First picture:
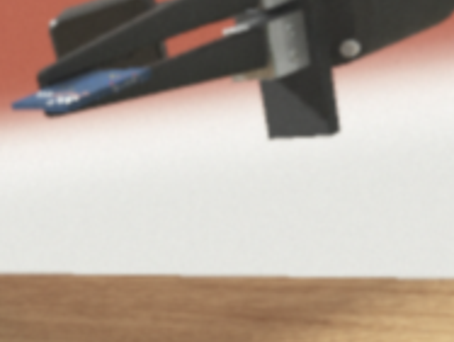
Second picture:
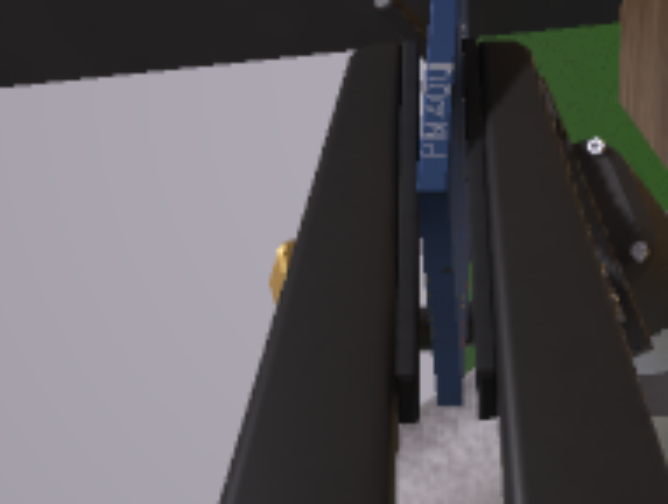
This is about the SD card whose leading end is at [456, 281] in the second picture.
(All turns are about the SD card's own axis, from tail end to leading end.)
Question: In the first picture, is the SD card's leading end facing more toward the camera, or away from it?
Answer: toward
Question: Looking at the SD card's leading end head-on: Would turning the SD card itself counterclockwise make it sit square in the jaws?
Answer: no
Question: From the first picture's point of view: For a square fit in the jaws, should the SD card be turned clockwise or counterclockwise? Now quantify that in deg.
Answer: 4° clockwise
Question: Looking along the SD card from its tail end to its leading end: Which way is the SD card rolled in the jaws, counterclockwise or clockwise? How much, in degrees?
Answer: 4° clockwise
